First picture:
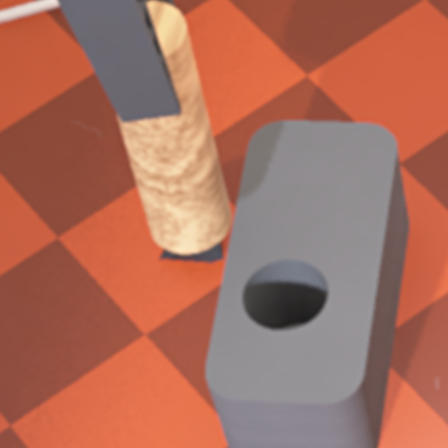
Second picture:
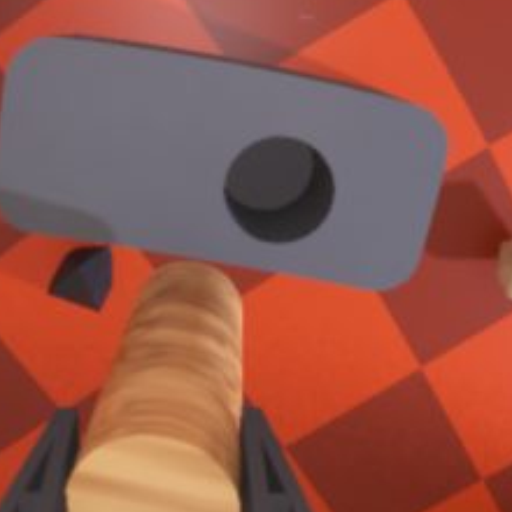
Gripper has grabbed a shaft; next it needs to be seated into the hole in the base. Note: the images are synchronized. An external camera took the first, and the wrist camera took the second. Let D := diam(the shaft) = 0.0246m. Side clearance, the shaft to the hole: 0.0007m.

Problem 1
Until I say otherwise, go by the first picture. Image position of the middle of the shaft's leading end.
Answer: (190, 221)
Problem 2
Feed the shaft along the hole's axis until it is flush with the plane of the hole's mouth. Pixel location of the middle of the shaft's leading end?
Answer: (198, 246)
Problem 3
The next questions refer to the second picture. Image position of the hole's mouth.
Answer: (279, 190)
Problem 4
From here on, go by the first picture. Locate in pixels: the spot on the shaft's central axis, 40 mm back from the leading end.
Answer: (167, 131)
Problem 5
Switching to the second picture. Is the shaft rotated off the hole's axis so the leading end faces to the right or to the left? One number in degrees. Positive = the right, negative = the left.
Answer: 4
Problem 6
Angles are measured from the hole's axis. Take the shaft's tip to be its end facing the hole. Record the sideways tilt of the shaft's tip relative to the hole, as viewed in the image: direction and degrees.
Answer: Right, 4°
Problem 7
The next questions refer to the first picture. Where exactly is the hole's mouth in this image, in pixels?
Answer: (285, 294)
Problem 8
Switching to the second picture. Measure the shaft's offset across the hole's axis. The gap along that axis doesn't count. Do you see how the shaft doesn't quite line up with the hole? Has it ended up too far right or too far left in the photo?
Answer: It's ended up too far left.
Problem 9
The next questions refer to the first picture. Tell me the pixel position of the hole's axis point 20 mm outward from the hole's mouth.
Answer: (275, 255)
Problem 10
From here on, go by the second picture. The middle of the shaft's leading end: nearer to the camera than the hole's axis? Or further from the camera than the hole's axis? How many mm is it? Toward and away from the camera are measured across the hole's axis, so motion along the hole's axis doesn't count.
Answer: Further, 21.0 mm
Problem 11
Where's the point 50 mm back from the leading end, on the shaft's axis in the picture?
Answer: (169, 414)
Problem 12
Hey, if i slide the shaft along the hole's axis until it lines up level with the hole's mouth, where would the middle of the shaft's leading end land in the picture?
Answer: (188, 294)
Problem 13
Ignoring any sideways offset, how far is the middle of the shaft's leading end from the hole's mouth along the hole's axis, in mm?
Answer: 12.7 mm
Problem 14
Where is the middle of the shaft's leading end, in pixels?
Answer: (188, 313)
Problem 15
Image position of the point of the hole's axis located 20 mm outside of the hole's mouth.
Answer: (290, 210)
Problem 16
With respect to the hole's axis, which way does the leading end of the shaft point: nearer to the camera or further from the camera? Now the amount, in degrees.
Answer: Further, 1 degree
